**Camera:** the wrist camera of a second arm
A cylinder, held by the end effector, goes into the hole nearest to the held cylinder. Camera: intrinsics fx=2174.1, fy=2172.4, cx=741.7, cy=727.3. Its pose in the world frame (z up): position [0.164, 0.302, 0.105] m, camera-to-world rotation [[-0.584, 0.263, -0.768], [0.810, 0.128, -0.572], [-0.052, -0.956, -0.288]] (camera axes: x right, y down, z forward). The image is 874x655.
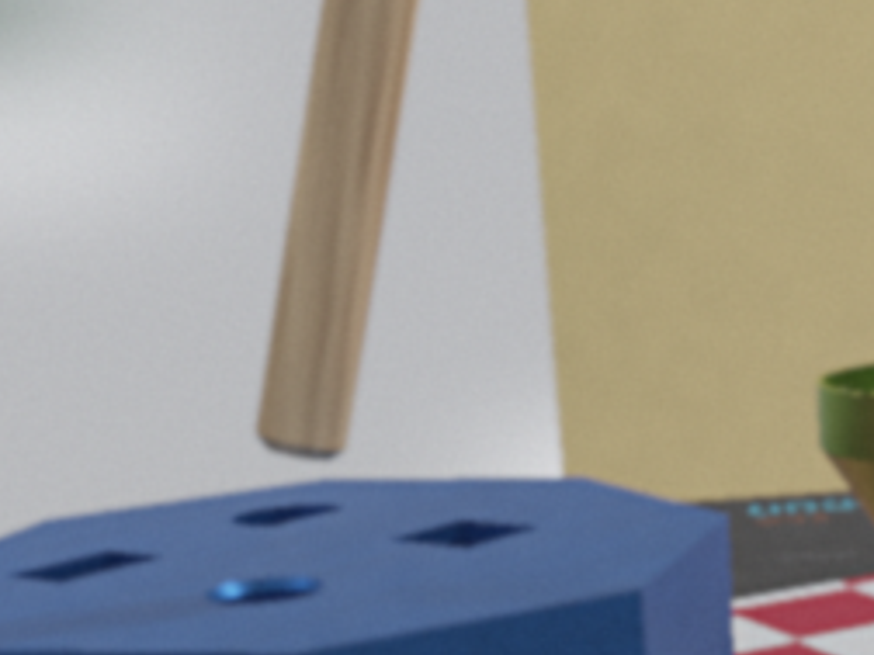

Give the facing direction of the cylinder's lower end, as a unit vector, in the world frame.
[0.22, -0.14, -0.96]
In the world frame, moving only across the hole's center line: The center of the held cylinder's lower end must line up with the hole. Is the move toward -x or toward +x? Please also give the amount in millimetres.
+x, 1.6 mm
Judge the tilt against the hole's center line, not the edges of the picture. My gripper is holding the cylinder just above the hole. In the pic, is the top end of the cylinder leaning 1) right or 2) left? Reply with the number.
1
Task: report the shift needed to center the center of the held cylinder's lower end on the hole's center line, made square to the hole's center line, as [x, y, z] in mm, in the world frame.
[1.6, -3.1, 0.0]
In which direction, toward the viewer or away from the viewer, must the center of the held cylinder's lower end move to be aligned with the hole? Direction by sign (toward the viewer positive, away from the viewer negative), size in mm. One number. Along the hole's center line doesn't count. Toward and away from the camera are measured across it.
-1.2
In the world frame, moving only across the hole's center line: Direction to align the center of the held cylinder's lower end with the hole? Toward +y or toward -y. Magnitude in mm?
-y, 3.1 mm
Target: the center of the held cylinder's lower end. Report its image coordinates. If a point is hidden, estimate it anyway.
(298, 455)
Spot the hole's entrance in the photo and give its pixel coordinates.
(265, 590)
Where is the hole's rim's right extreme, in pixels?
(315, 585)
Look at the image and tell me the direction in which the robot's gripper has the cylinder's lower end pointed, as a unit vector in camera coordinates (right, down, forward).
[-0.20, 0.96, 0.19]
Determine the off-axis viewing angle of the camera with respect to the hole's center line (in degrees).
77.8 degrees
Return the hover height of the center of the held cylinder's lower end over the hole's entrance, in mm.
9.2 mm
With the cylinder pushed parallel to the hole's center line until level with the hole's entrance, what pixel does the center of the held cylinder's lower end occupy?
(313, 589)
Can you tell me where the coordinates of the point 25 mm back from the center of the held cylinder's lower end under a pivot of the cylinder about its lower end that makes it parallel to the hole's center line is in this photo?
(255, 66)
